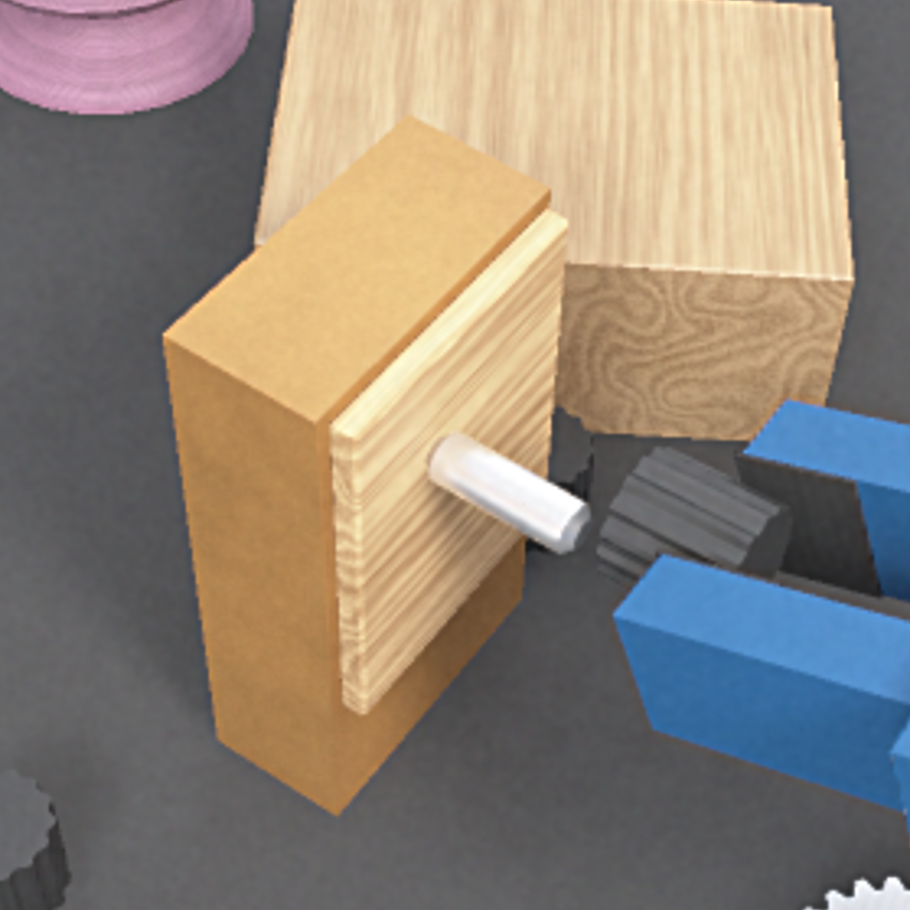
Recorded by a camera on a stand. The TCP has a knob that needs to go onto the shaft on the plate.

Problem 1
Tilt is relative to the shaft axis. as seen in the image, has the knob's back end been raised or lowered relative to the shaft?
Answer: it's been raised.
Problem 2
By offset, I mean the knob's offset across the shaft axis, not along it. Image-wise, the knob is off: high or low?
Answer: High
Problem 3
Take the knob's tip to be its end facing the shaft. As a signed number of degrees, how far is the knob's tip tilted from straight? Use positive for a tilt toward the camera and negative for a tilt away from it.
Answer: -3°
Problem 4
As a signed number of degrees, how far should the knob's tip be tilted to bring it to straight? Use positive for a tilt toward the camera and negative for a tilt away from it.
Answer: +3°
